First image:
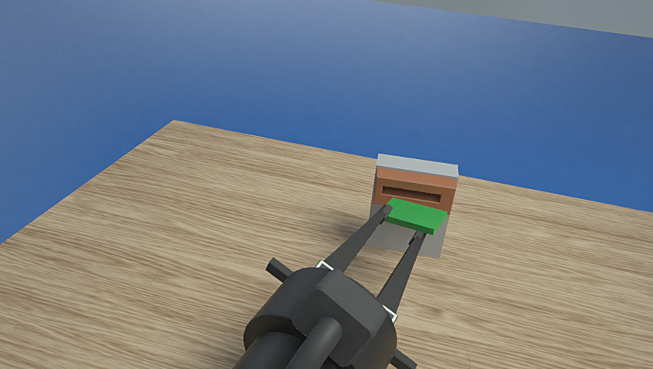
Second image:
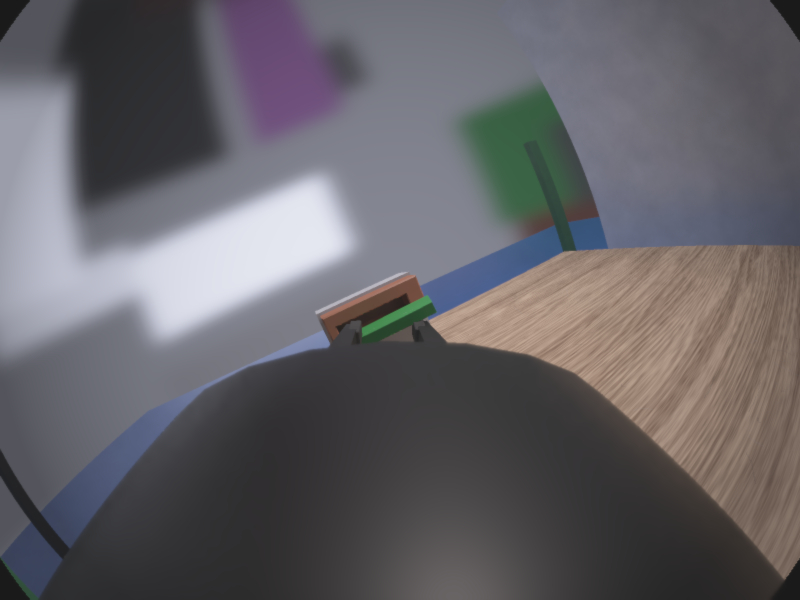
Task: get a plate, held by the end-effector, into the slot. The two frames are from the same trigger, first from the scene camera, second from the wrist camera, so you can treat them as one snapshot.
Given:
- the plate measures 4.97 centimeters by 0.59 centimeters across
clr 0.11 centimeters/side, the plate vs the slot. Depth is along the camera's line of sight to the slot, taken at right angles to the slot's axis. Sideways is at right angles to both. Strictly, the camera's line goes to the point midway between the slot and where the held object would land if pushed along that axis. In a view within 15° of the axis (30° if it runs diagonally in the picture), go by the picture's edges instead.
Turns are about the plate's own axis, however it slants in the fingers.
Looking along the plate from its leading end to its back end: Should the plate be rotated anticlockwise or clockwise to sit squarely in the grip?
anticlockwise
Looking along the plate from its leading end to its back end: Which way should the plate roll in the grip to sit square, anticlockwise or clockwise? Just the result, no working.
anticlockwise
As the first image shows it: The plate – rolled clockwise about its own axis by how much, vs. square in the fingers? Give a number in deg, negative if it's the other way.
-25
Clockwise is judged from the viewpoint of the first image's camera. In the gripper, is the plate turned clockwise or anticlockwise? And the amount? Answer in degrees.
anticlockwise, 25 deg
